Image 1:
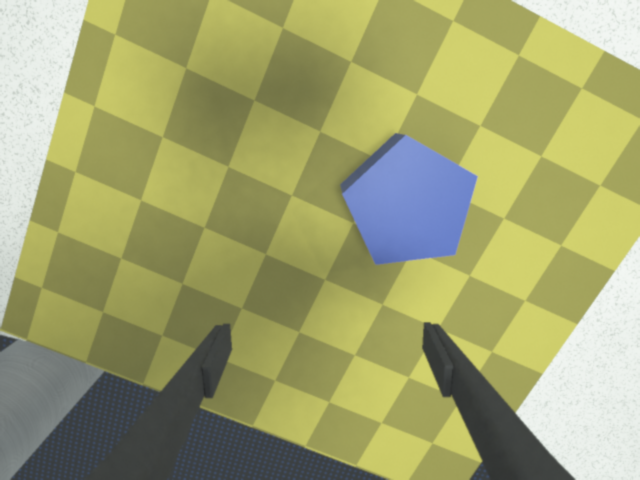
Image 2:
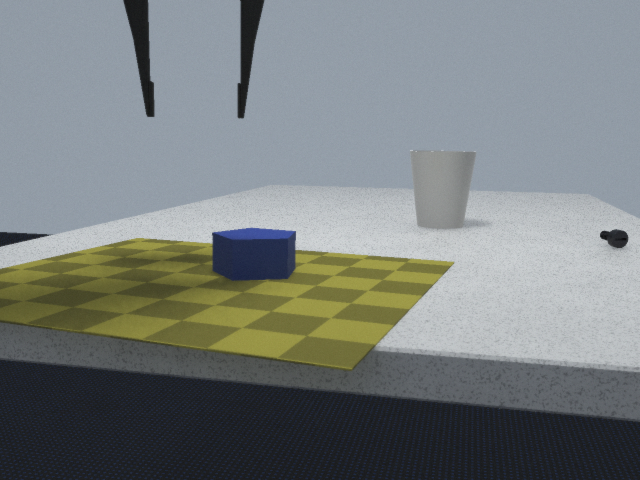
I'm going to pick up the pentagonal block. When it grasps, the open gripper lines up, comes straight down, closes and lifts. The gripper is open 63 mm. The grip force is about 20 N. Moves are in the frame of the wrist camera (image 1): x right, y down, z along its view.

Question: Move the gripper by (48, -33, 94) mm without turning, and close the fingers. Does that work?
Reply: Yes

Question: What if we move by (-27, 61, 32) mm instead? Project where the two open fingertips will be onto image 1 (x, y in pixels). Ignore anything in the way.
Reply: (182, 467) and (337, 467)

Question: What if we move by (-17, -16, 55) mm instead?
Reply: (219, 275) and (355, 274)

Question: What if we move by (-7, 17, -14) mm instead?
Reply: (197, 403) and (409, 402)
